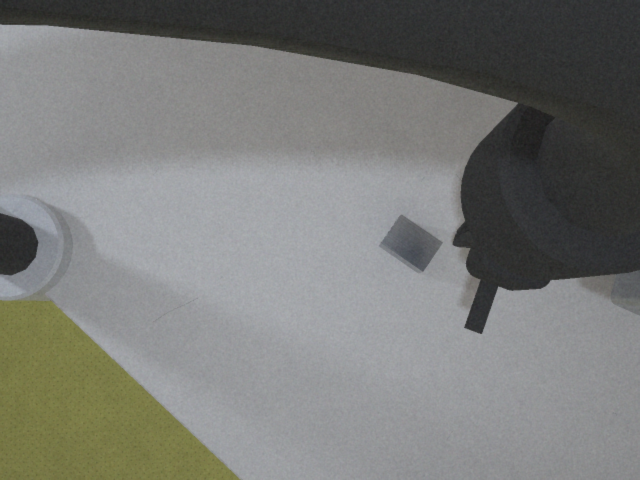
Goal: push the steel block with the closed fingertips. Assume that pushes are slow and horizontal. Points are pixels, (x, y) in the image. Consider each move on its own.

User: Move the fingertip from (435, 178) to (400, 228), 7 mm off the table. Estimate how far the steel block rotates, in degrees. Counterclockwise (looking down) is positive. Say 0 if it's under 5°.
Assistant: 27

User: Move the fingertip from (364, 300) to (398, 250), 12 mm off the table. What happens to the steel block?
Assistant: It slides, and turns clockwise by about 15° (seen from above).

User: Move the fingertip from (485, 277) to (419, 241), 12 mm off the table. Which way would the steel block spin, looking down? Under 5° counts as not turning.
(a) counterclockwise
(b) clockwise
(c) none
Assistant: a

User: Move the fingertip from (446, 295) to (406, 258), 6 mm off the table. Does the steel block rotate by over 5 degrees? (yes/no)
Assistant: yes

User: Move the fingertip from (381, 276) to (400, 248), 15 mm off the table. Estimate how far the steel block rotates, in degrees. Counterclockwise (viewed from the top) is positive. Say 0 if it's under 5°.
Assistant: -16

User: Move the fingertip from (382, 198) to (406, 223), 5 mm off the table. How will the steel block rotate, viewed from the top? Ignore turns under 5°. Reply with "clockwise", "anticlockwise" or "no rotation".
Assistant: clockwise

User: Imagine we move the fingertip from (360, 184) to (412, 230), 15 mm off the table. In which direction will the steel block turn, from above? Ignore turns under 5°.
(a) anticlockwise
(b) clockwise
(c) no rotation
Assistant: b
